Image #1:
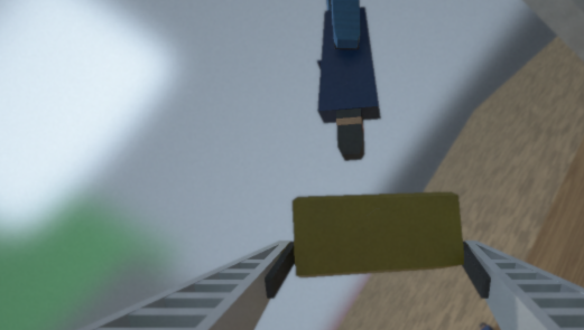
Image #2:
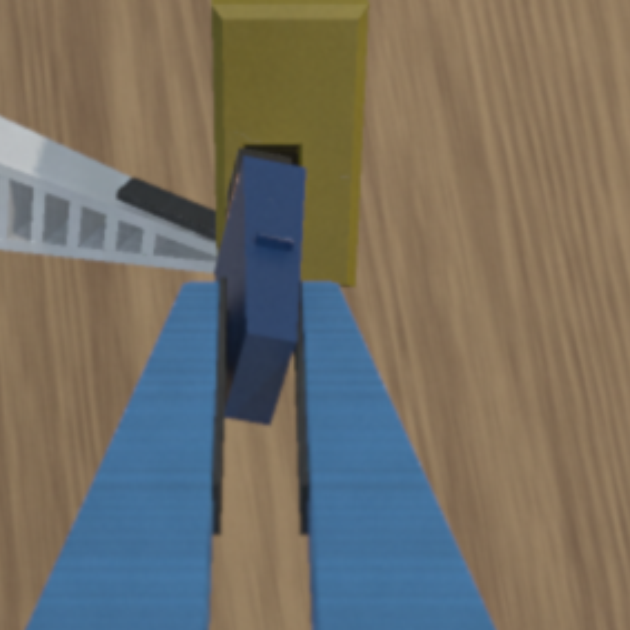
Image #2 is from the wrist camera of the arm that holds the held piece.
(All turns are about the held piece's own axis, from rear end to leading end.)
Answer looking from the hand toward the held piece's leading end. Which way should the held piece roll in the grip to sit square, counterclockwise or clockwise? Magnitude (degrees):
13° counterclockwise

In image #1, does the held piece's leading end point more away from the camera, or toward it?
toward
